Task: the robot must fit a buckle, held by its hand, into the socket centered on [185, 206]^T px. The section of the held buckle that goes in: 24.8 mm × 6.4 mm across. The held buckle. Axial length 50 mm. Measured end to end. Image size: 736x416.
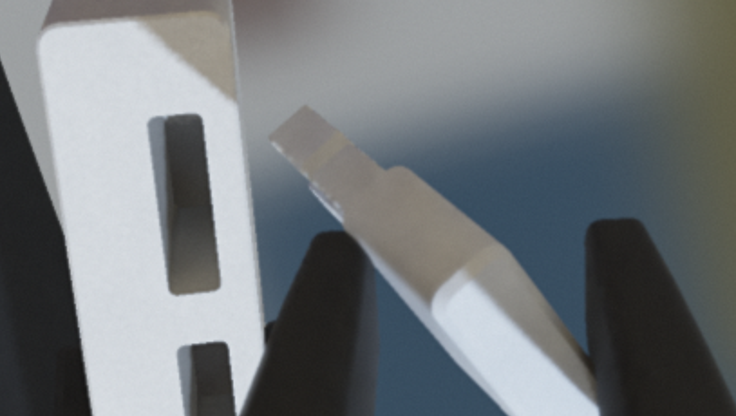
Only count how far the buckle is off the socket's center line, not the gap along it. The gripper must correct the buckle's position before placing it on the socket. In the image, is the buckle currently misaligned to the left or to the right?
To the right

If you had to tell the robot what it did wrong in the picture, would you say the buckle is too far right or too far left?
I'd say it's too far right.

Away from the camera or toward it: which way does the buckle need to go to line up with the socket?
away

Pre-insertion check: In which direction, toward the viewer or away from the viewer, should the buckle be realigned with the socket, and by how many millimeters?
Away from the viewer, 3.4 mm

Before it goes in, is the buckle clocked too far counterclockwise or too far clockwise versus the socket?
counterclockwise

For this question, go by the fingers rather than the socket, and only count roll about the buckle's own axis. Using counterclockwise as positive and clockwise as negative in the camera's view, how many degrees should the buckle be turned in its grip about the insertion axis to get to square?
-31.1°

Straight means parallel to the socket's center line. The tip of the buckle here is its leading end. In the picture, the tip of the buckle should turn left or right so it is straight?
right

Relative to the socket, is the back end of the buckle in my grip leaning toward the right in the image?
Yes

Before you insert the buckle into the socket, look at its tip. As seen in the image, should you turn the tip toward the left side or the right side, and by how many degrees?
The right side, 18.6 degrees
